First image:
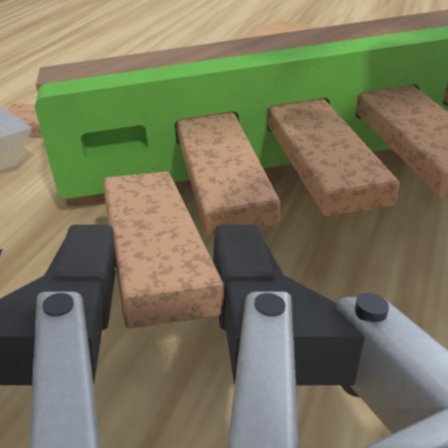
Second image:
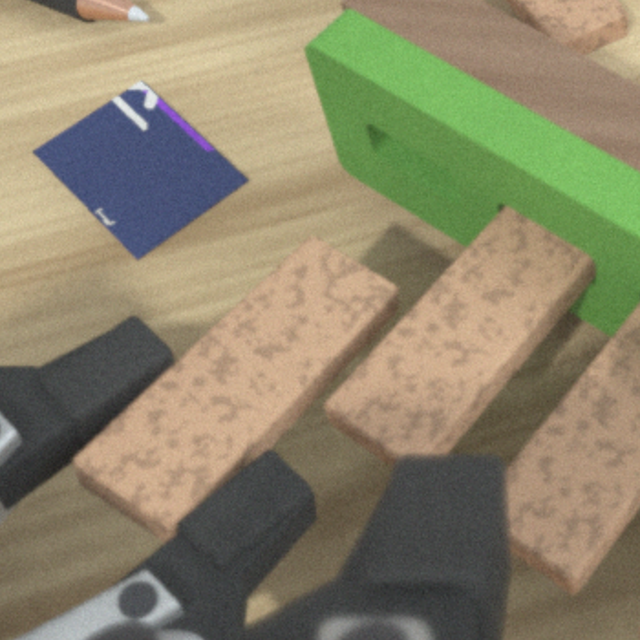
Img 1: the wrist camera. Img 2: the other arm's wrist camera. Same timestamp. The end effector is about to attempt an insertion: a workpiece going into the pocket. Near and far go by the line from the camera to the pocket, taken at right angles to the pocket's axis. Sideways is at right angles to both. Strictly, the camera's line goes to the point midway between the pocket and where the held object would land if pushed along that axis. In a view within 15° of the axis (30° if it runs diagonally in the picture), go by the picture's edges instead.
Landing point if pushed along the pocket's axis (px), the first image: (132, 146)
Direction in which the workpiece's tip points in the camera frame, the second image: [0.49, -0.63, 0.61]
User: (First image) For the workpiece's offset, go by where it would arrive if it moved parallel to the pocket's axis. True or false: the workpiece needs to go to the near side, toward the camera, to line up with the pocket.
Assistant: True
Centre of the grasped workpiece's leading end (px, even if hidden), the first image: (137, 186)
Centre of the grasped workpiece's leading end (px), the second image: (355, 272)
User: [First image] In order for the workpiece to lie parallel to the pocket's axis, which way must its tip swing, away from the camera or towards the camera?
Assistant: Towards
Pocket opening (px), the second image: (413, 164)
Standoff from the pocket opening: 19.8 mm
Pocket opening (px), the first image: (114, 142)
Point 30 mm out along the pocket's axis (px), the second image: (283, 296)
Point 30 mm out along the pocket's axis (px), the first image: (119, 207)
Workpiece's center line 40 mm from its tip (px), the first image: (165, 277)
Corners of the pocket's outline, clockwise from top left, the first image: (79, 134), (145, 124), (149, 150), (85, 160)
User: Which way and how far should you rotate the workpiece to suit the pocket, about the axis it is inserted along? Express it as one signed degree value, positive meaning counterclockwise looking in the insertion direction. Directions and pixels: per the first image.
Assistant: +6°
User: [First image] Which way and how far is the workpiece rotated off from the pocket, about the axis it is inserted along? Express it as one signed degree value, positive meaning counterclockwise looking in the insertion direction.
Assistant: -6°
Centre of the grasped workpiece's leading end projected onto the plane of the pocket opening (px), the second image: (438, 186)
